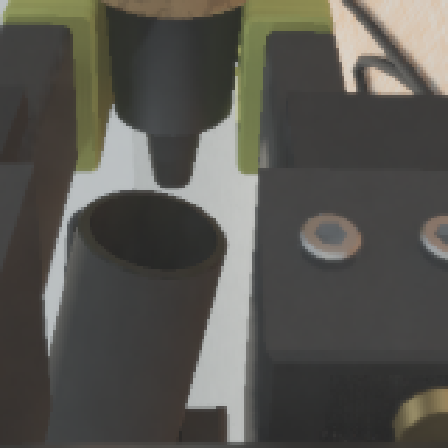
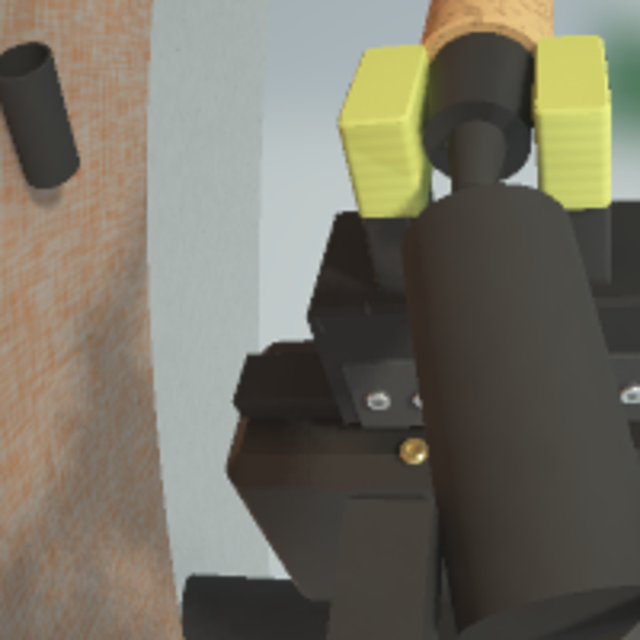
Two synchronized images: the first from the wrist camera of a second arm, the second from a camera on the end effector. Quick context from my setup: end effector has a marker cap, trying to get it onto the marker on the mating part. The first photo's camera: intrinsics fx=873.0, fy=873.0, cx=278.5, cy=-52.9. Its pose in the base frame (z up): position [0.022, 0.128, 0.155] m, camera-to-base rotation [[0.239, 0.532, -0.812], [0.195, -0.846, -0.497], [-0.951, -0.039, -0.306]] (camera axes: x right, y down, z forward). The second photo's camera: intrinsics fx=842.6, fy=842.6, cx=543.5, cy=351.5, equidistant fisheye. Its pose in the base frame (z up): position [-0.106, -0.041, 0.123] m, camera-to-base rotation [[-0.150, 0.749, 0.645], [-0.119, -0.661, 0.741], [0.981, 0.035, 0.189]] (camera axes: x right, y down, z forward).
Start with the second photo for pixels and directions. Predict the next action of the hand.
Swing the marker cap's rear end 12.2° left and 4.5° toward the camera, pivoting on its leading end. Move the marker cap 2 mm left and 2 mm away from the camera. Then guide it straight on.
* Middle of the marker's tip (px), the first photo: (172, 177)
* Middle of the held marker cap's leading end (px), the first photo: (154, 229)
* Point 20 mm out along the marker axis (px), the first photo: (171, 305)
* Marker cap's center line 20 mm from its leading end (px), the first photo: (123, 360)
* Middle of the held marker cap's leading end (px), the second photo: (486, 241)
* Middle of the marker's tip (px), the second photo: (471, 198)
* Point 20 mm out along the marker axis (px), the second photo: (459, 325)
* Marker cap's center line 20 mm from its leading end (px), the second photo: (518, 394)
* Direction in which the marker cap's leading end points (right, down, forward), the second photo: [-0.20, -0.84, 0.51]
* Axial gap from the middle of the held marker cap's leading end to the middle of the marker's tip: 9 mm
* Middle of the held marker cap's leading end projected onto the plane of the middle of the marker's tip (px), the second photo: (490, 189)
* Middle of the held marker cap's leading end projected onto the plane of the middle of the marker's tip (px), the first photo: (154, 171)
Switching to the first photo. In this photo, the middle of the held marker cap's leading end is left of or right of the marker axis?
Left
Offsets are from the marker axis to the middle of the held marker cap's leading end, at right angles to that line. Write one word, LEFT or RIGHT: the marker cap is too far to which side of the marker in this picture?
LEFT
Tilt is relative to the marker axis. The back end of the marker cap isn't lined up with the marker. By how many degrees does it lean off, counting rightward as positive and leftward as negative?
-11.7°
